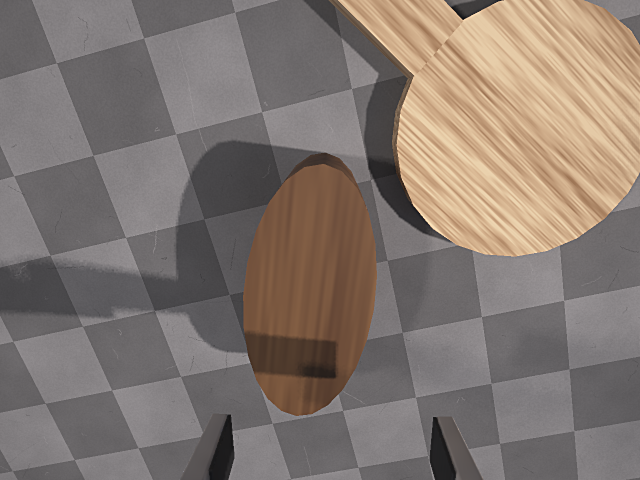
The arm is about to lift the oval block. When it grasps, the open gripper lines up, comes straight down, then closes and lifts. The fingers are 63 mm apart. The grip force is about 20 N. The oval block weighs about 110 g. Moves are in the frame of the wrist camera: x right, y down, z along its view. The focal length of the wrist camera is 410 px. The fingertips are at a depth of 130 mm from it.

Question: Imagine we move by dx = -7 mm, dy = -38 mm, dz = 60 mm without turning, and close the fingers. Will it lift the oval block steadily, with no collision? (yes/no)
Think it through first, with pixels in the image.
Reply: Open fingertips: (244, 291) and (379, 292)
Their height above the table: 14 mm
Way in: clear.
The fingers overlap it by 31 mm from their tips.
Width at the pads: 51 mm
Once gripped, the pads press on it head-on.
Weight: about 110 g
Center of mass: (311, 280), 10 mm horizontally from the middle of where it's gripped
The pads can hold that.
Answer: yes

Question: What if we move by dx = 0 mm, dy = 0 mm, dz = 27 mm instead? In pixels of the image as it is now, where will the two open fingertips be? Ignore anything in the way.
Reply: (248, 401) and (411, 403)

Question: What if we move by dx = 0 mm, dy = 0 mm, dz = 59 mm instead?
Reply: (260, 375) and (396, 376)

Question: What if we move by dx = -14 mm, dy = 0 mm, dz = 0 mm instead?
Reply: (189, 434) and (387, 437)

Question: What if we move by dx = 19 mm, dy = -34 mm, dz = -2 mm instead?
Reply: (290, 331) and (492, 332)

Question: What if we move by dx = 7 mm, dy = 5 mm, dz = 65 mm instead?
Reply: (276, 380) and (408, 381)

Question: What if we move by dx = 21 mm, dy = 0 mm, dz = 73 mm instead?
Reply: (307, 365) and (434, 366)

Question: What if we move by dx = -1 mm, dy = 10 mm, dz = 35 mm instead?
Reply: (249, 418) and (405, 420)
